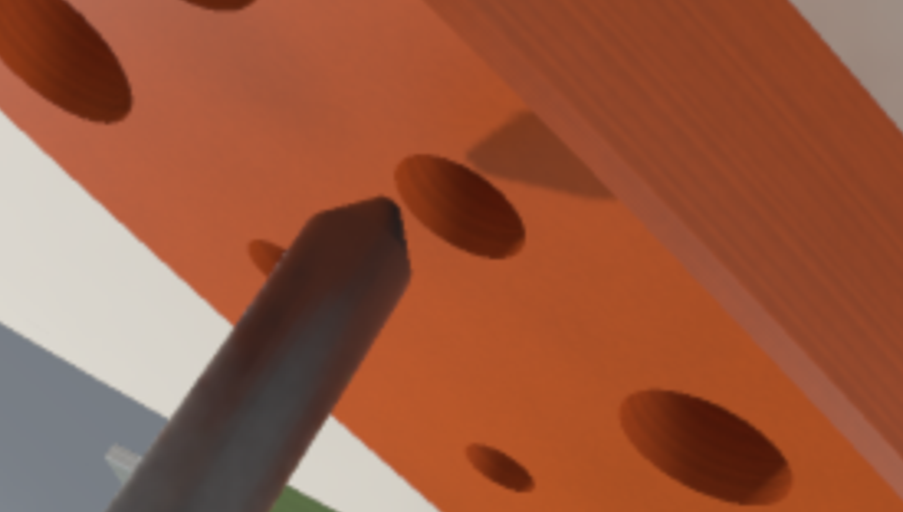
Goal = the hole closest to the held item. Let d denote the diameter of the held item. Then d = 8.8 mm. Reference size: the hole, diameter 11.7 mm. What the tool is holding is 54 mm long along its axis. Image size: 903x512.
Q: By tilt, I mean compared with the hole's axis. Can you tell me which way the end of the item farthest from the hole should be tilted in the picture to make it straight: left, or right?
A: Left
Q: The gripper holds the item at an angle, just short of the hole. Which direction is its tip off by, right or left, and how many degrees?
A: Left, 3 degrees
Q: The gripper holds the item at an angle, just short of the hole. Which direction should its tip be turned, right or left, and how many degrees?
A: Right, 3 degrees
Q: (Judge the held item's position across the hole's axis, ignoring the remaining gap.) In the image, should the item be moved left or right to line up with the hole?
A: Right
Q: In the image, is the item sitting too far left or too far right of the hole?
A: Left
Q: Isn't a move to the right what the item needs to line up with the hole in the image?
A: Yes
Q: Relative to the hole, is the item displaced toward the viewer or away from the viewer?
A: Toward the viewer
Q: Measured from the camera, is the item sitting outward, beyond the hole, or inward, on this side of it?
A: Inward
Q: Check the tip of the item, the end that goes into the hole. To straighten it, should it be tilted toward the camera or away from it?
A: Toward the camera
